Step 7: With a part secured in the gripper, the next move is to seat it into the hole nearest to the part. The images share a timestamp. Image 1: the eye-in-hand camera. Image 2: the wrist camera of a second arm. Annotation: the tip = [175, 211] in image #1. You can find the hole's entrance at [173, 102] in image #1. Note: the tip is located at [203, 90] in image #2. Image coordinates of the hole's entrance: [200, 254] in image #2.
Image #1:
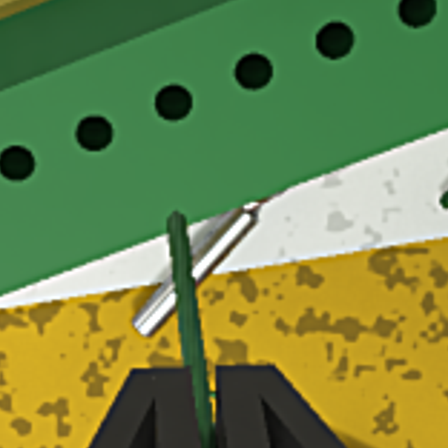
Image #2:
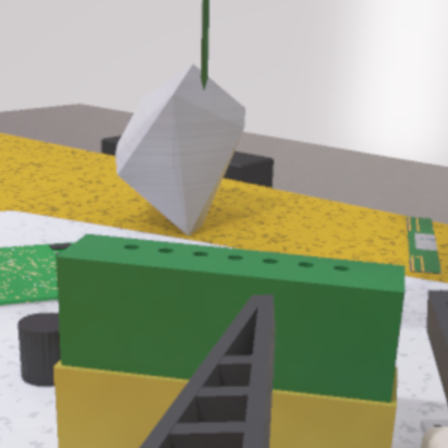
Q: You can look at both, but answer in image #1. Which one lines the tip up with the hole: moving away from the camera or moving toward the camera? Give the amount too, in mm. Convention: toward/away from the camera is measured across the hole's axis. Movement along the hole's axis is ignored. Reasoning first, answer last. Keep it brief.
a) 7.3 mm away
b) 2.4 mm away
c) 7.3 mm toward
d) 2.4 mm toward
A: Image #1: tip at [175, 211], hole at [173, 102]
Image #2: tip at [203, 90], hole at [200, 254]
Let g be the gap along the axis, d the offset away from image #1's camera, and s the offset to the right in image #1
s ≈ -1.3 mm
In image #1 it looks 10.0 mm out along the axis: 0.3 g + 0.95 d + 0.01 s = 10.0
In image #2 it looks 40.1 mm out along the axis: 0.96 g - 0.26 d - 0.13 s = 40.1
Solving: g = 40.9 mm, d = -2.4 mm
Answer: b
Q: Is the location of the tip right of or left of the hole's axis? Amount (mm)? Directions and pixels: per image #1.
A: left, 1.3 mm
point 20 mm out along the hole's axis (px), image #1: [181, 162]
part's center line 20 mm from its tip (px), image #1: [185, 291]
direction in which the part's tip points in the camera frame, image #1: [0.01, -0.47, 0.88]
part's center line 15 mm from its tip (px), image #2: [205, 25]
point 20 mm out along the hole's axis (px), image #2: [202, 178]
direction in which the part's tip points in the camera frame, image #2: [-0.07, 0.91, 0.41]
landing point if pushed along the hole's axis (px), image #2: [200, 250]
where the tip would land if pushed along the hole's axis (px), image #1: [158, 82]
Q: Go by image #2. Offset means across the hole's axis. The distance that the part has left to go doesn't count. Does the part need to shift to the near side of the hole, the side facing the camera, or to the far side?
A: near
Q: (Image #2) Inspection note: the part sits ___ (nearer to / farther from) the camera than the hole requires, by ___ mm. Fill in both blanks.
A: Farther from, 2.8 mm
